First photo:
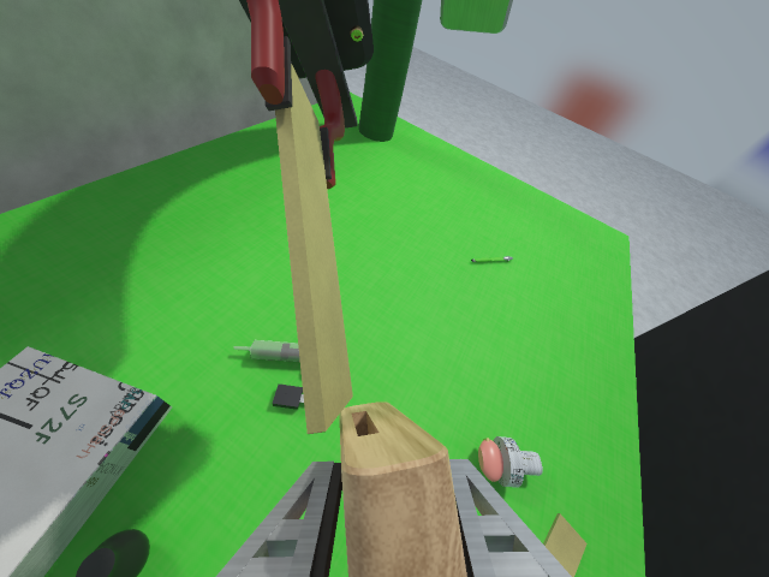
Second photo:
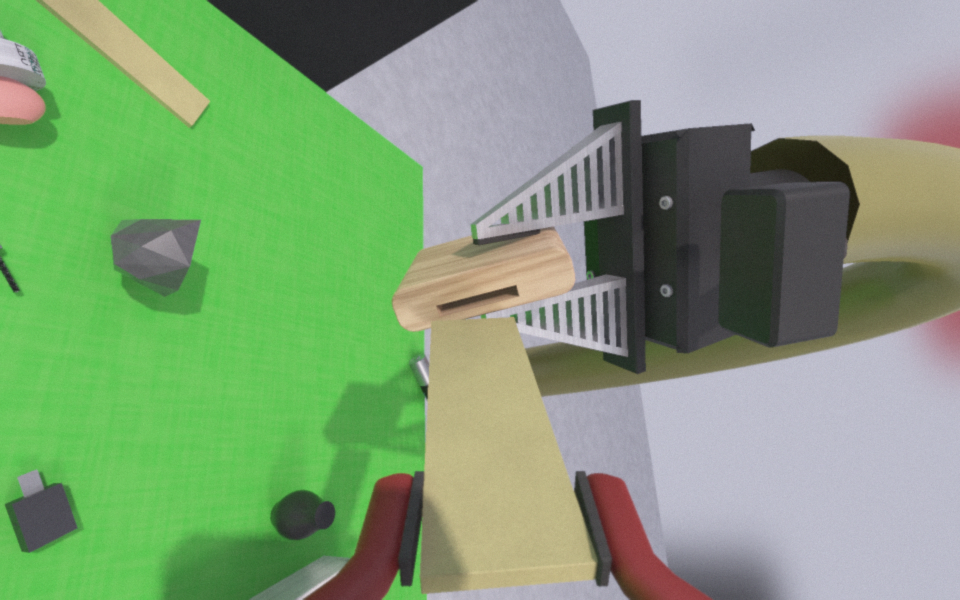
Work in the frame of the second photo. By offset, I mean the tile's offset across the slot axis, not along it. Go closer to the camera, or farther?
Closer.
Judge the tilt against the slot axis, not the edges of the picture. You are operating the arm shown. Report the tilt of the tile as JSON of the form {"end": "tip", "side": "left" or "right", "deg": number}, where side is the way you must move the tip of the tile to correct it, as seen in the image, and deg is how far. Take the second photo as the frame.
{"end": "tip", "side": "right", "deg": 6.2}
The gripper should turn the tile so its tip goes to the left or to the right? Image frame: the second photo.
So the tip goes to the right.
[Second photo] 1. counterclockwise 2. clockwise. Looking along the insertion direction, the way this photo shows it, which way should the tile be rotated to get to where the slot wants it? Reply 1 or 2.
1
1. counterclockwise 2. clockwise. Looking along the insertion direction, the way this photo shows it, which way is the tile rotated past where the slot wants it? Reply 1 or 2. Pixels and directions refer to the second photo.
2
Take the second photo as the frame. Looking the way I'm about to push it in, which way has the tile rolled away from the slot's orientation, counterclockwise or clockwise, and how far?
Clockwise, 15.1°.
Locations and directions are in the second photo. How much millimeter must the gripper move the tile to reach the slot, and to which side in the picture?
0.7 mm to the right
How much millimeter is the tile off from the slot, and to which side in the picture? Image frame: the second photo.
0.7 mm to the left
